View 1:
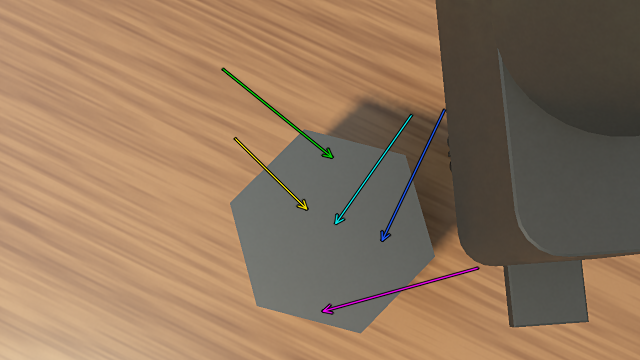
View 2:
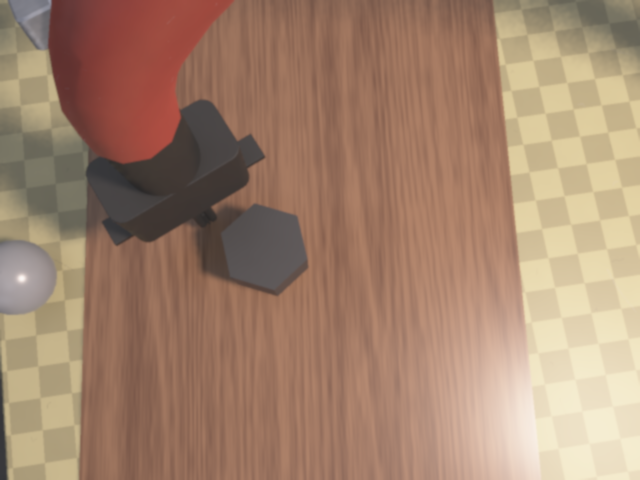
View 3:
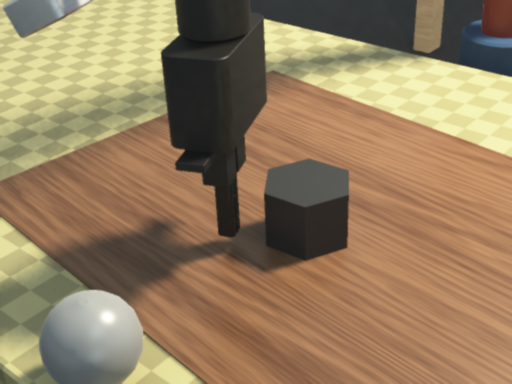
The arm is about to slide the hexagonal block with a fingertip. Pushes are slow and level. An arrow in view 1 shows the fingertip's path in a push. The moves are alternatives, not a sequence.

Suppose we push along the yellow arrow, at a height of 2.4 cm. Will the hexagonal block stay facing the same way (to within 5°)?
Yes

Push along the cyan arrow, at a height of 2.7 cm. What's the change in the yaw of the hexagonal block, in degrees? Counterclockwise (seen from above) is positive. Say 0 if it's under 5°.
0
